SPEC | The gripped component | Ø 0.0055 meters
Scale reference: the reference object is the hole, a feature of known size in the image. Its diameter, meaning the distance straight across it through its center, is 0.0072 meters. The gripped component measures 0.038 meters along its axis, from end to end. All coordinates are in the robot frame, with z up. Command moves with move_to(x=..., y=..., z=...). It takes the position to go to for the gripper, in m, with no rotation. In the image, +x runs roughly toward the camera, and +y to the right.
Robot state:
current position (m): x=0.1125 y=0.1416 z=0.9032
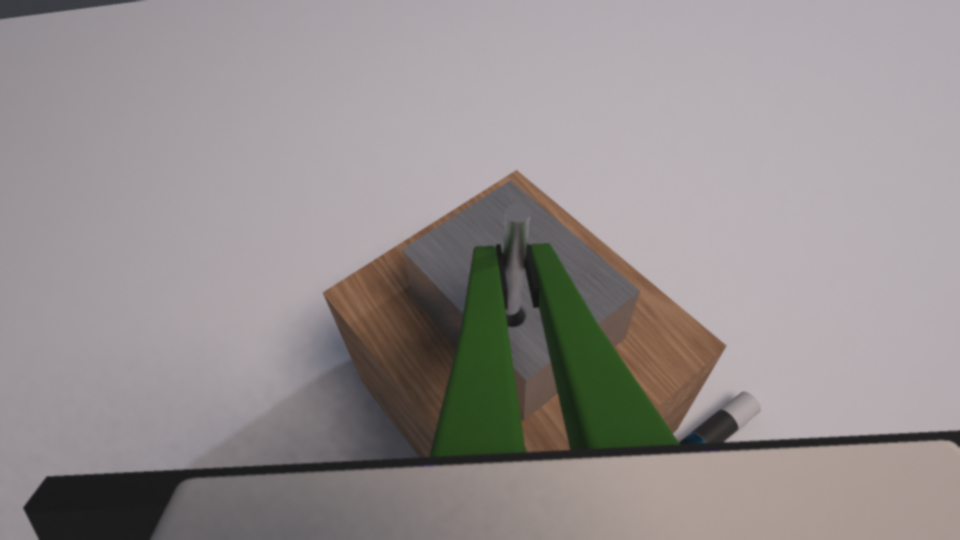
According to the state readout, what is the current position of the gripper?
x=0.1125 y=0.1416 z=0.9032
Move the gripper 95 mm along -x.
move_to(x=0.0175, y=0.1416, z=0.9032)
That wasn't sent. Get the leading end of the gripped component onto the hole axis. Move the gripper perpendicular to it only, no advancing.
move_to(x=0.1084, y=0.1421, z=0.9032)
